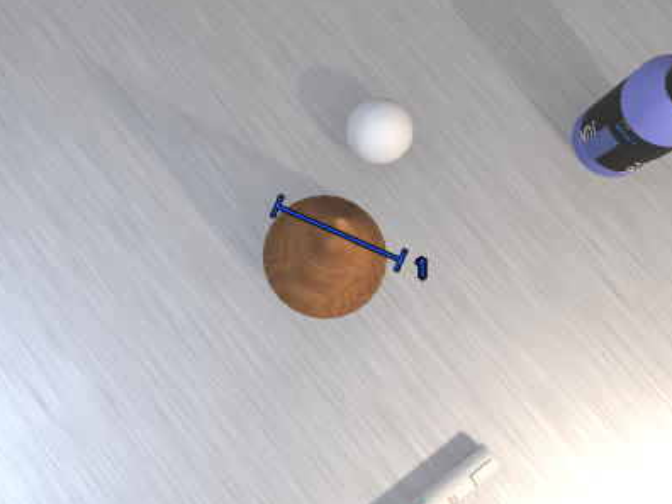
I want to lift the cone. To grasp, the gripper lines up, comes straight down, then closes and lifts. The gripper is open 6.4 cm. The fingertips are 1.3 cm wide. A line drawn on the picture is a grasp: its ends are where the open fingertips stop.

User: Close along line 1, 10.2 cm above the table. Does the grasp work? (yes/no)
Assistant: yes
